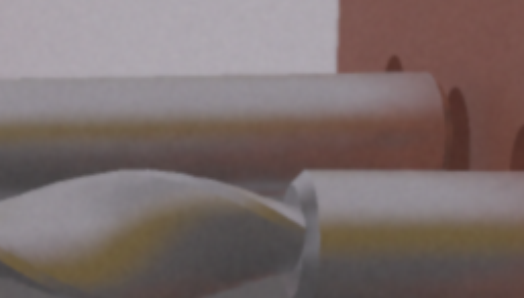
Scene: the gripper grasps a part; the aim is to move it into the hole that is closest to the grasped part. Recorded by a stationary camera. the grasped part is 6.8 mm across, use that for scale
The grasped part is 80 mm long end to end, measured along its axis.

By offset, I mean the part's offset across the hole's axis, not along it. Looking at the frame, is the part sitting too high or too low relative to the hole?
Too high

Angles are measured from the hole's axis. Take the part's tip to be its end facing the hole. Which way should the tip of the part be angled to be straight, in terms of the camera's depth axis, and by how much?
Toward the camera, 5°

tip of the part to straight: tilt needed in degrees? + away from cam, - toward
-5°

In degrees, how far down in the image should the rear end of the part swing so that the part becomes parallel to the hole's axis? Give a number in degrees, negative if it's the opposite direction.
-1

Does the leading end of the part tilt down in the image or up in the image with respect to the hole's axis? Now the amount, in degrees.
Up, 1 deg

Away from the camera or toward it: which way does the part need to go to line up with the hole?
away

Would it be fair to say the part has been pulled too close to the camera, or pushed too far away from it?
pulled

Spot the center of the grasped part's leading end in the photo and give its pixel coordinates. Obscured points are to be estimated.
(436, 131)

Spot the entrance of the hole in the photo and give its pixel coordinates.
(455, 149)

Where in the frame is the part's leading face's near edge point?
(452, 131)

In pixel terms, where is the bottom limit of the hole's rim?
(454, 211)

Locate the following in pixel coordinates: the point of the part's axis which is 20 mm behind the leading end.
(95, 138)

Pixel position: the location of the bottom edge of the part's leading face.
(437, 179)

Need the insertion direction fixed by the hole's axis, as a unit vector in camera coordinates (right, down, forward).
[0.97, 0.02, 0.23]

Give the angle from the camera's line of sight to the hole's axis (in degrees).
76 deg

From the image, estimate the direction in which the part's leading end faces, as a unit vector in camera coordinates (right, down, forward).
[0.95, -0.01, 0.32]

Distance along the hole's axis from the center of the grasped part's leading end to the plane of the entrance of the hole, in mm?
1.8 mm

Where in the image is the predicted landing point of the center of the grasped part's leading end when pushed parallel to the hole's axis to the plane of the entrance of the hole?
(467, 131)

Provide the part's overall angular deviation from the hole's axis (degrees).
5 deg
